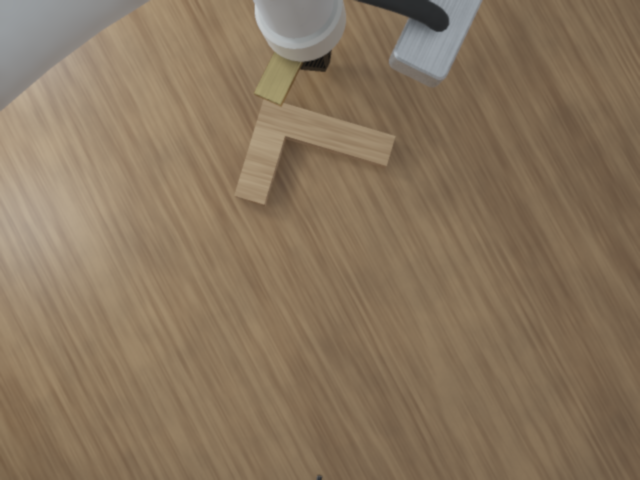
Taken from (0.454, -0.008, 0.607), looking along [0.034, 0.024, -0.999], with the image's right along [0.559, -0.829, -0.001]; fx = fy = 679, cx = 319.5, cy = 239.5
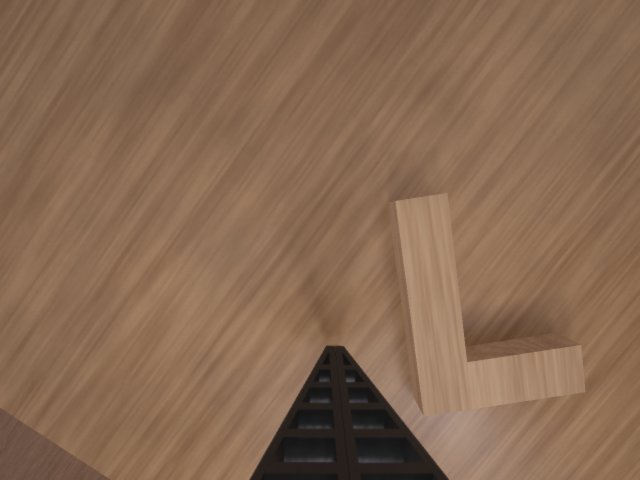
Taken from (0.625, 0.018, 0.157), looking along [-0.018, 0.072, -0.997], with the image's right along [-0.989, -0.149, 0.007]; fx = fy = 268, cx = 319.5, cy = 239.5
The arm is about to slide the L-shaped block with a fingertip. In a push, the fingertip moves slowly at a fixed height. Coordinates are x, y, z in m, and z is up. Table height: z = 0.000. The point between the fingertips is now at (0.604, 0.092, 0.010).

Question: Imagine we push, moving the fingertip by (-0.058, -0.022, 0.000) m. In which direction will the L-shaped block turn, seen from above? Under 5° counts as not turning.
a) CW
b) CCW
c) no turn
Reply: c
